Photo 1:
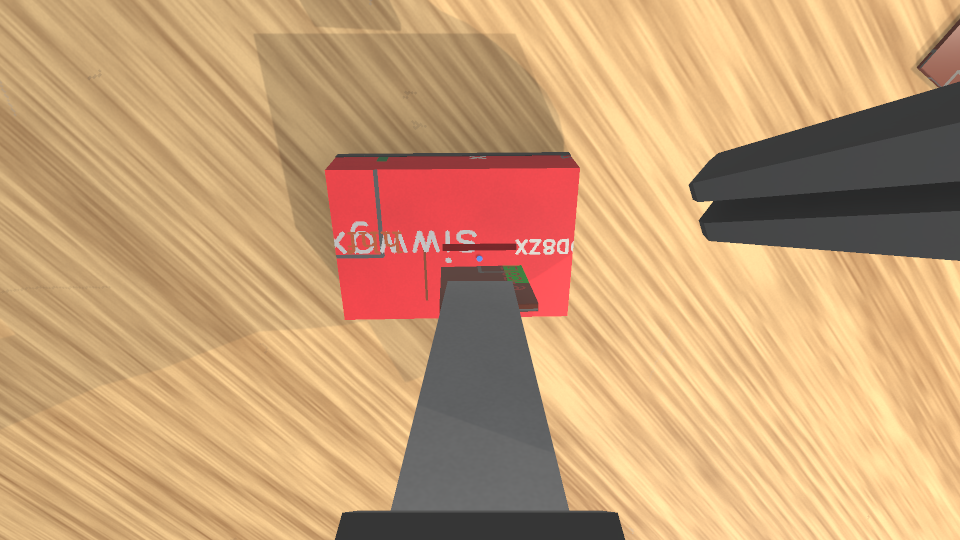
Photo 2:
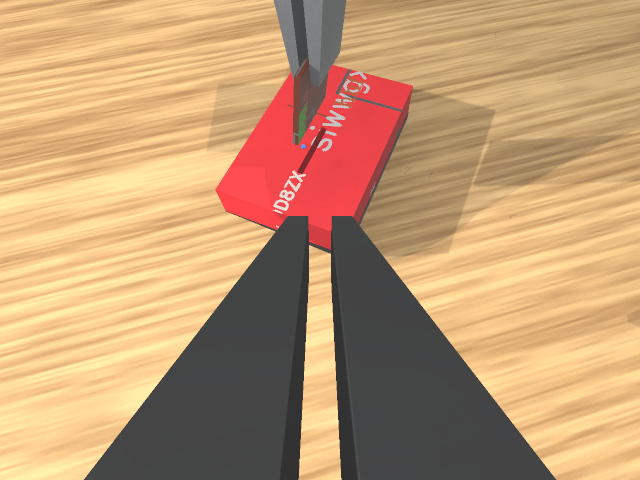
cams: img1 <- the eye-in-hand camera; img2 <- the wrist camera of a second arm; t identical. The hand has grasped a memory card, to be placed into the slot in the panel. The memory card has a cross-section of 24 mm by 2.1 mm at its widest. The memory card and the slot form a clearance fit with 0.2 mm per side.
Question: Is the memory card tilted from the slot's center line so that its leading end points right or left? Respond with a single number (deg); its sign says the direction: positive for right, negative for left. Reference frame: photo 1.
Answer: -2
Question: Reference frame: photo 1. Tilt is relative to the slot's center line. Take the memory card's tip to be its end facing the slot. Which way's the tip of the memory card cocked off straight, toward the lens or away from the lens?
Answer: Away
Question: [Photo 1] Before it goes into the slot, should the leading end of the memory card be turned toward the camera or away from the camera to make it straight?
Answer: toward
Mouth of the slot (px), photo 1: x=479, y=247
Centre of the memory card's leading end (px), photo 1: x=481, y=269
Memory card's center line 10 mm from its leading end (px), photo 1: x=483, y=279
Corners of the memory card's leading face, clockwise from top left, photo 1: x=441, y=266, x=521, y=265, x=521, y=271, x=441, y=273
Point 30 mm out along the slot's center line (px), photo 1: x=483, y=290
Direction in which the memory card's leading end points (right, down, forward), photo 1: [-0.06, -0.30, 0.95]
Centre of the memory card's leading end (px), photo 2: x=309, y=119
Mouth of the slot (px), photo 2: x=312, y=149
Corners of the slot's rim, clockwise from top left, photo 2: x=321, y=126, x=327, y=128, x=302, y=174, x=296, y=172
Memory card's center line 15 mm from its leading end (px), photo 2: x=311, y=90
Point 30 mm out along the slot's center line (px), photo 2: x=306, y=91
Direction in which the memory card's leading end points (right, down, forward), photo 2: [-0.07, 0.37, 0.93]
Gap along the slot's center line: 16.8 mm
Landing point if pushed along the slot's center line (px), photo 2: x=312, y=150
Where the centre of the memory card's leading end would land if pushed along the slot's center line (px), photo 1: x=479, y=246
